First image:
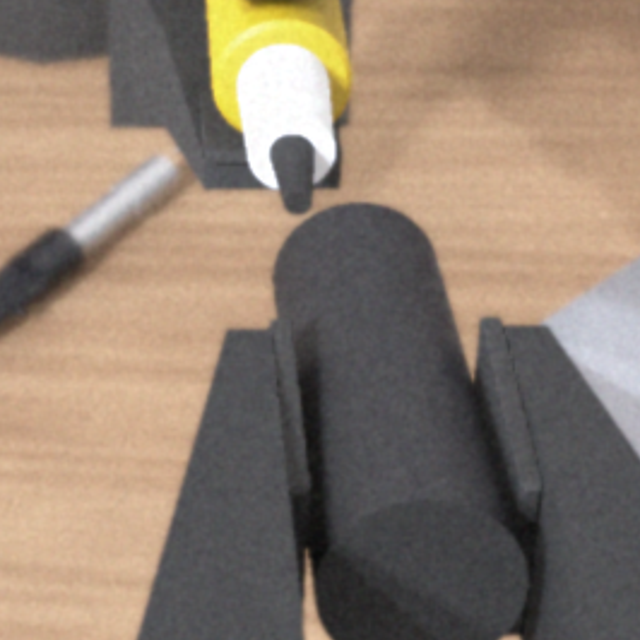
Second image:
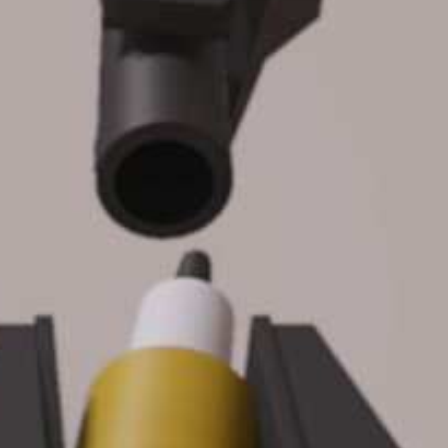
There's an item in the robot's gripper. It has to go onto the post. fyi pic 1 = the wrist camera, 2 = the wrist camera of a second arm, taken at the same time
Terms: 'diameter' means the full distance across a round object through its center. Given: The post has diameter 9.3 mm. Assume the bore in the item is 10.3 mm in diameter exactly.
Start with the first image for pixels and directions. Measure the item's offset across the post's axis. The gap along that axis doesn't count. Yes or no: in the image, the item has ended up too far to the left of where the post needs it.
No

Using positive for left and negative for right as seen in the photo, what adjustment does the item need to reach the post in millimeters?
+4.1 mm

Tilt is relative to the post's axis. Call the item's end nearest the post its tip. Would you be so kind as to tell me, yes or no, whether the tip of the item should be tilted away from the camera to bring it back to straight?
No

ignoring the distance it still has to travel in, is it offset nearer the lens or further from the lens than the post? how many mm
nearer the lens, 4.1 mm
